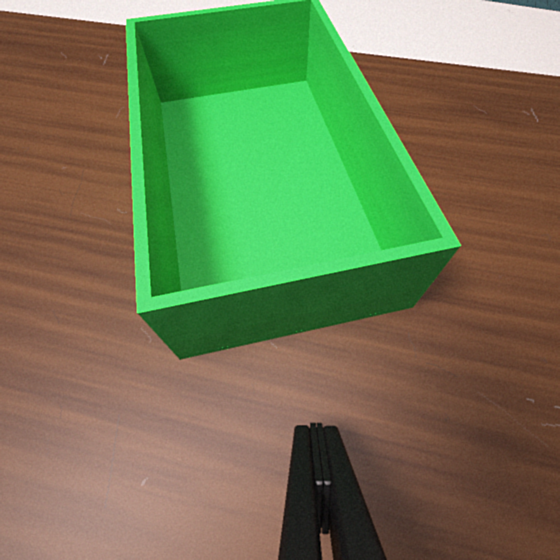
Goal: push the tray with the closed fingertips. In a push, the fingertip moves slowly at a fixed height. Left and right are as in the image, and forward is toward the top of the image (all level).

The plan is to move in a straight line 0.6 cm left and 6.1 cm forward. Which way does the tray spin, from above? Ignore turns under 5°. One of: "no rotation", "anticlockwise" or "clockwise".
no rotation

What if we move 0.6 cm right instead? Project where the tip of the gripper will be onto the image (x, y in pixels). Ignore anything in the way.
(334, 444)

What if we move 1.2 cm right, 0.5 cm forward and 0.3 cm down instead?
(350, 428)

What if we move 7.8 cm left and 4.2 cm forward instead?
(107, 323)

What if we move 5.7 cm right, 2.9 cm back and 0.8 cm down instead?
(504, 552)
